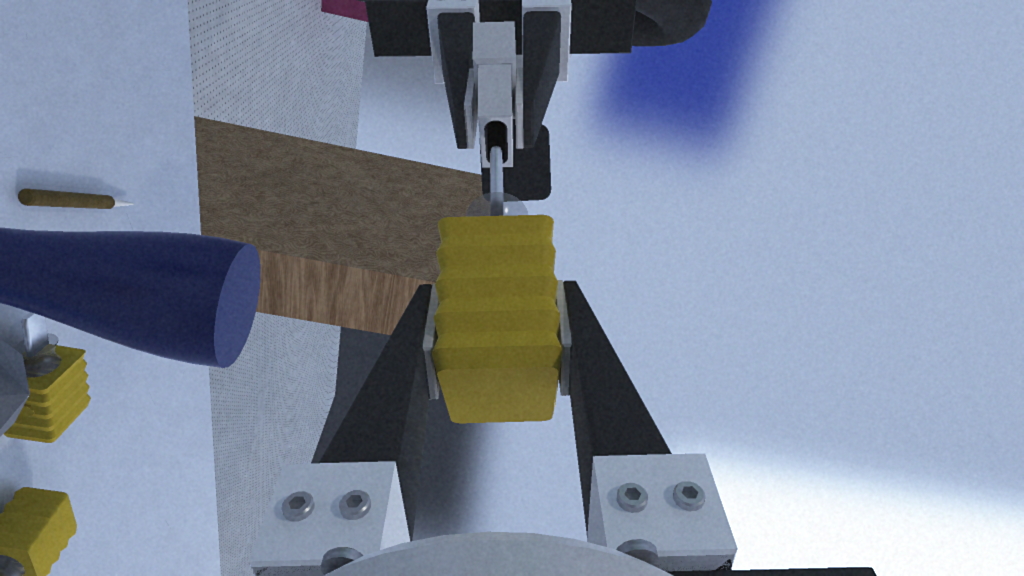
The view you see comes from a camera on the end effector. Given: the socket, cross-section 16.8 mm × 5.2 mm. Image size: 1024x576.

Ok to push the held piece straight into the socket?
Yes. It's lined up and straight, so guide it straight in.
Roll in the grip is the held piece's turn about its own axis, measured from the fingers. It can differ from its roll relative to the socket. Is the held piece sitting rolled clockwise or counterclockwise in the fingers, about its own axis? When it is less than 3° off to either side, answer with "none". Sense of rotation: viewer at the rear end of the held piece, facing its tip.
none
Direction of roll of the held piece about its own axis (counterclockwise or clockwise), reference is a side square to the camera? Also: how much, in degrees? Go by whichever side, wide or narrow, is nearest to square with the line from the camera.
Counterclockwise, 1°
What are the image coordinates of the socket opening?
(496, 143)
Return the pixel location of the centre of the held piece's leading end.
(496, 161)
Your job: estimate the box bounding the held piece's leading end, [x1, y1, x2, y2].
[490, 146, 502, 176]
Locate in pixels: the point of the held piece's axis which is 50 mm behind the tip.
(498, 323)
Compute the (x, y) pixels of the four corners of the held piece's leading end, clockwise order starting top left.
(490, 146), (500, 146), (502, 176), (492, 176)
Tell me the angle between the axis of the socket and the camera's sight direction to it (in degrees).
47°
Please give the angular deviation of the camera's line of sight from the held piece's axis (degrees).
49°
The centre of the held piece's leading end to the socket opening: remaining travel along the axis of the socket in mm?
6.8 mm
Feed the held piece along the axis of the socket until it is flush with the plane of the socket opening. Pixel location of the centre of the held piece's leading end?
(496, 143)
